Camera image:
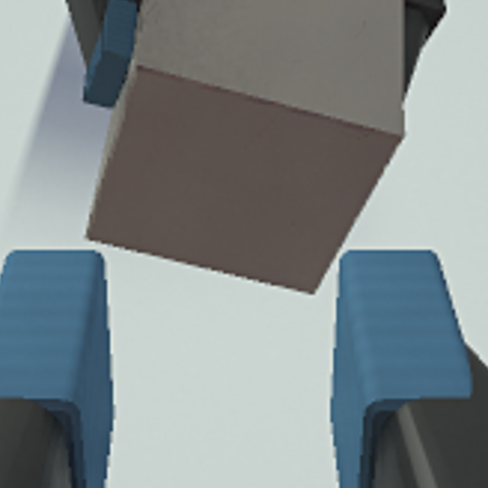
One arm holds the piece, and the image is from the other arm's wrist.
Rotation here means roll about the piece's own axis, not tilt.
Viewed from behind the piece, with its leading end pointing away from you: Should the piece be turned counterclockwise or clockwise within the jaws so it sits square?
Counterclockwise
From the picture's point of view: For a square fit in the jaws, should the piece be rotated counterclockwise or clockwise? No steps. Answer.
Clockwise
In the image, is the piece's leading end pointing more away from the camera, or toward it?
Toward
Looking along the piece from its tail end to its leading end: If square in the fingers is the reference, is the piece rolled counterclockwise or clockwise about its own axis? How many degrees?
4° clockwise
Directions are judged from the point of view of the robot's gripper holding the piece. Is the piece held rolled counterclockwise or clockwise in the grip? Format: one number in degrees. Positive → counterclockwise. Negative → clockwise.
-4
